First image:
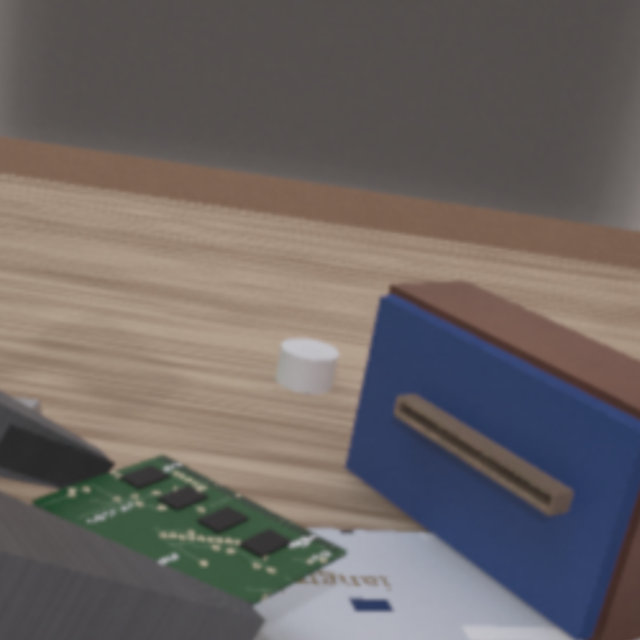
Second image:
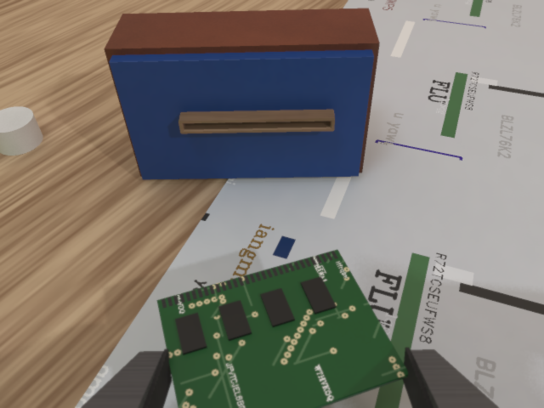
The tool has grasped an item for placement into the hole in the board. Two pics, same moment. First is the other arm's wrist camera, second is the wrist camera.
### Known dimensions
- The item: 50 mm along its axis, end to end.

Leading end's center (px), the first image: (249, 501)
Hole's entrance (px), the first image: (468, 451)
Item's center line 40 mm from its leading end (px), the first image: (148, 544)
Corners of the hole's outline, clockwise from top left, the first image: (400, 402), (550, 497), (547, 507), (397, 411)
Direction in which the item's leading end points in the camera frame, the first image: [0.66, -0.19, 0.72]
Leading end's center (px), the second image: (250, 274)
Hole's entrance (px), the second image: (256, 126)
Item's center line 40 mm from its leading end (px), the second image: (291, 380)
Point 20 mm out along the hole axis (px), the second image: (255, 154)
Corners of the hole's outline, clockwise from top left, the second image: (182, 124), (330, 121), (330, 127), (184, 130)
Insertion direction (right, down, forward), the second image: [0.01, -0.70, 0.71]
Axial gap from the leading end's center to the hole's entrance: 78.3 mm
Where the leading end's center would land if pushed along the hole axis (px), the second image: (257, 136)
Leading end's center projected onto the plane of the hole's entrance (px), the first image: (464, 467)
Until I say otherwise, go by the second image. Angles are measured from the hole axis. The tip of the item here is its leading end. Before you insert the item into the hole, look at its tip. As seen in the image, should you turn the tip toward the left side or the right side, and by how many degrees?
The right side, 18.8 degrees
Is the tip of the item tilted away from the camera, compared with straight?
Yes
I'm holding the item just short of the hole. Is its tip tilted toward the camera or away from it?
Away from the camera.
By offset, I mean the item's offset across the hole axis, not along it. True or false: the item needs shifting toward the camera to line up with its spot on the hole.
True
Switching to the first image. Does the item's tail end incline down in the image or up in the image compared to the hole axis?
Down
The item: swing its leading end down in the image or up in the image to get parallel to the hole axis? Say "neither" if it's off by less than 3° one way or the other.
Down
